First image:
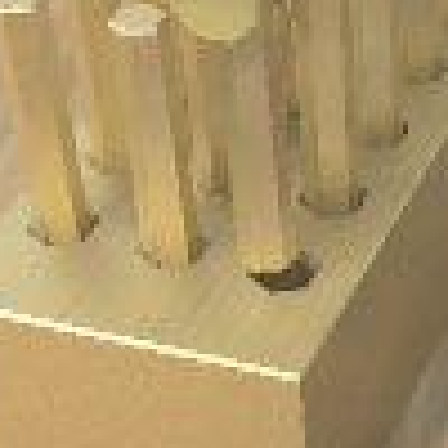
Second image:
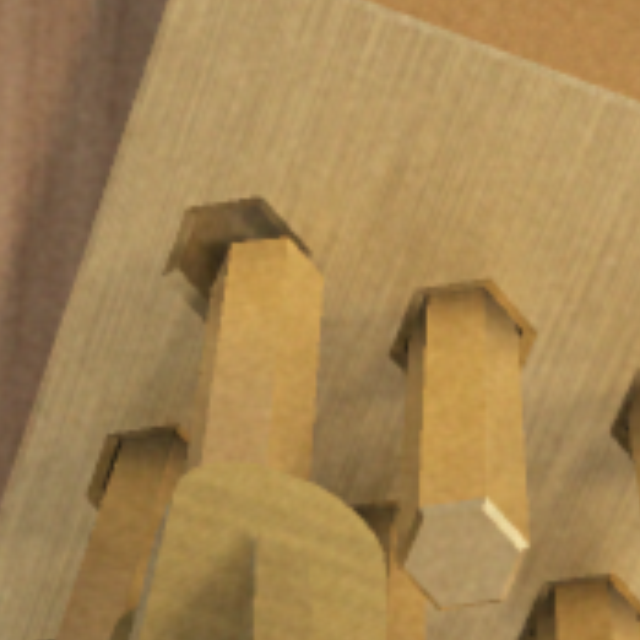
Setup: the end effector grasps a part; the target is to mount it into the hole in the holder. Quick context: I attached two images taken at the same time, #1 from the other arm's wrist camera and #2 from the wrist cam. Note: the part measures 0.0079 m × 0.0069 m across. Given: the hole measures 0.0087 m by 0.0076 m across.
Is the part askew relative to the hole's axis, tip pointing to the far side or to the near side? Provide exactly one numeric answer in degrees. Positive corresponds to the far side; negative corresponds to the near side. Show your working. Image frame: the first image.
Tip at [268, 263]
30 mm back along its center line: [246, 41]
If it were straight, that would be at [248, 59]
The difference has a component of 22.2 px to the far side
At about 4.17 px/mm, that's 22.2 / 4.17 = 5.3 mm
Its tail end leans asin(5.3 / 30) = 10° that way, so its tip points to the near side
Final answer: -10
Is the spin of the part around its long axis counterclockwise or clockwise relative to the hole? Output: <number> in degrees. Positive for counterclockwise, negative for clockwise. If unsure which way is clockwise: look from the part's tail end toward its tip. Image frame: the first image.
-3
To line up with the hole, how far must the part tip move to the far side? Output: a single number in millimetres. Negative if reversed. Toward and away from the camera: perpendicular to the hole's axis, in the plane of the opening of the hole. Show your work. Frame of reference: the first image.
The first image: tip at [268, 263], hole at [285, 270]
The second image: tip at [268, 279], hole at [237, 264]
Let g be the gap along the axis, d the offset away from the first image's camera, and s the offset to the right in the first image
s ≈ -2.1 mm
In the first image it looks 1.1 mm out along the axis: 0.81 g + 0.58 d = 1.1
In the second image it looks 0.4 mm out along the axis: 0.35 g + 0.87 d + 0.34 s = 0.4
Solving: g = 0.6 mm, d = 1.0 mm
Final answer: -1.0
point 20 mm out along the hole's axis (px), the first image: [273, 140]
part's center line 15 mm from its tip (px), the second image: [255, 395]
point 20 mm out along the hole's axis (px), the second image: [207, 372]
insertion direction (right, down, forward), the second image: [0.01, -0.39, 0.92]
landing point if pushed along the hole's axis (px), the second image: [268, 276]
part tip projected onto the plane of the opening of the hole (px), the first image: [269, 267]
